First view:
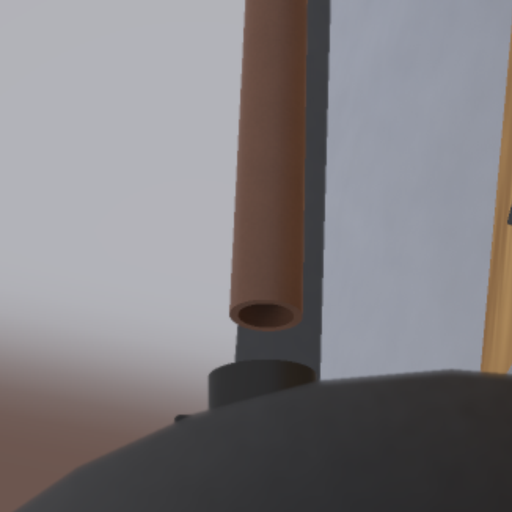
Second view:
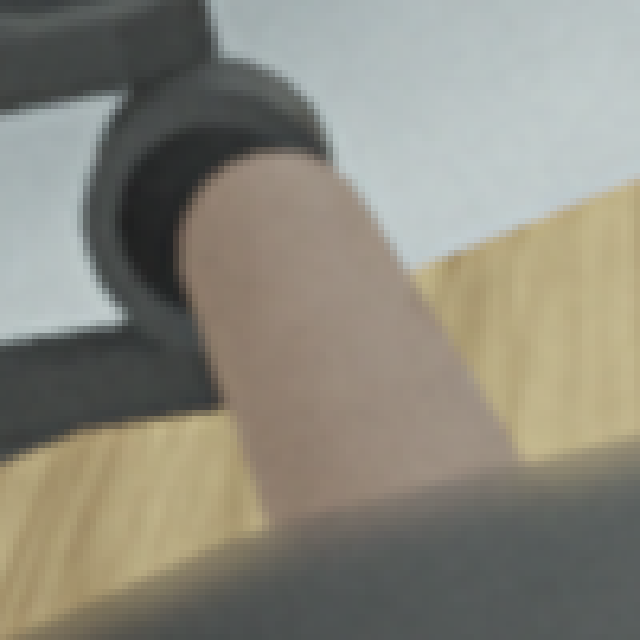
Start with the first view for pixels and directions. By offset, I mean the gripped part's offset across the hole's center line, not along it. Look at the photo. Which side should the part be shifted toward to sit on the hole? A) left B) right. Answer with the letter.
A

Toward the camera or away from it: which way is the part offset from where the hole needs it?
Away

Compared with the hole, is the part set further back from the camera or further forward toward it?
Further back

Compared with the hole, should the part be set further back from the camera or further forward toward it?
Further forward

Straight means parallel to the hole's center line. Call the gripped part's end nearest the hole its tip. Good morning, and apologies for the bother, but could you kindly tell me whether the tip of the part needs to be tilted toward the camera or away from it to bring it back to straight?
Away

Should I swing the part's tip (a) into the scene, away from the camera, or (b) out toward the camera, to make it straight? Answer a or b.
a

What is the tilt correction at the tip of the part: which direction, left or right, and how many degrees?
Right, 3°
